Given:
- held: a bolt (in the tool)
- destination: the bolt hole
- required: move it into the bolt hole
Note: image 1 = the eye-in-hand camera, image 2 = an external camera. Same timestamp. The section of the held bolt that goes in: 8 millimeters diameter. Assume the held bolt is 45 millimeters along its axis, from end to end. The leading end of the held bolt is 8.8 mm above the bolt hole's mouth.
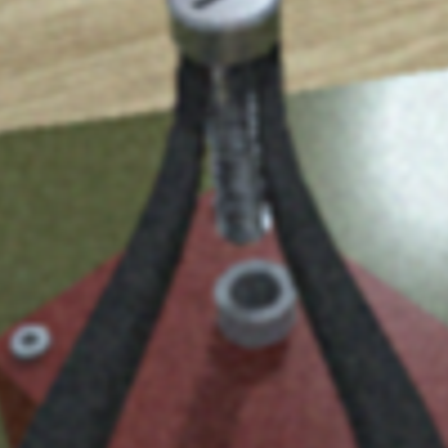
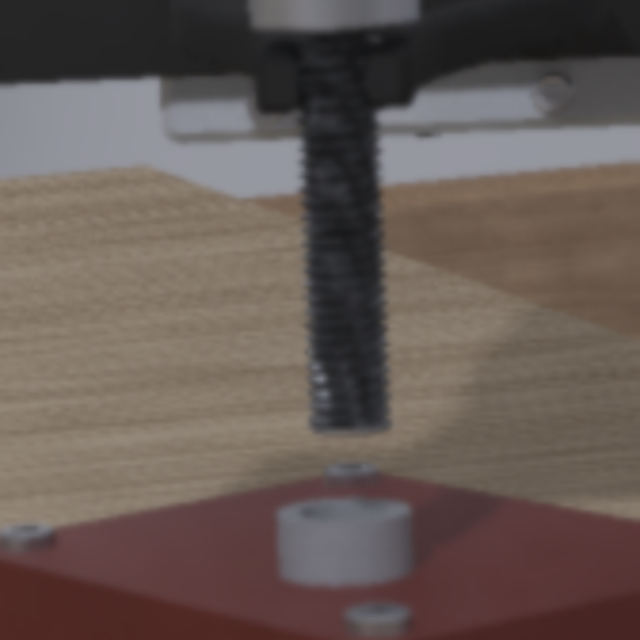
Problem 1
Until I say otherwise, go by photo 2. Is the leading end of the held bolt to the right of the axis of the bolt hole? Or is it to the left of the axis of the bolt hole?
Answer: right
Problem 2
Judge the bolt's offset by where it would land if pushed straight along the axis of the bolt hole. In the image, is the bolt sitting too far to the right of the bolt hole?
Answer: Yes
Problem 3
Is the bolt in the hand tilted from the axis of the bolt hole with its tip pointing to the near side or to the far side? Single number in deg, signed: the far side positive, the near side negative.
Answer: 0
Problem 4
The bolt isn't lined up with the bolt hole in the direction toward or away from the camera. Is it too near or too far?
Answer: Too near
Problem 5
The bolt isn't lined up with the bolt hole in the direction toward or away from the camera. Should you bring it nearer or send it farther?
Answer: Farther
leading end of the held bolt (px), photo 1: x=243, y=228
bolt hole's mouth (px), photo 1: x=255, y=290
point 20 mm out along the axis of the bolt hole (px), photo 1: x=250, y=198
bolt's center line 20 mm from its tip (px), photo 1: x=235, y=131
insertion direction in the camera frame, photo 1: [-0.01, 0.79, 0.62]
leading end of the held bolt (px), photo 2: x=350, y=429
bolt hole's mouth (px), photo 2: x=343, y=510
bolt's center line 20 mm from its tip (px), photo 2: x=342, y=218
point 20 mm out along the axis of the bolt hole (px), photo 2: x=332, y=304
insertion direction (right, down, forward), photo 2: [0.09, 0.99, 0.14]
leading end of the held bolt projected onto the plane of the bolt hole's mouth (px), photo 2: x=355, y=521
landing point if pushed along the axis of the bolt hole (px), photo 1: x=246, y=266
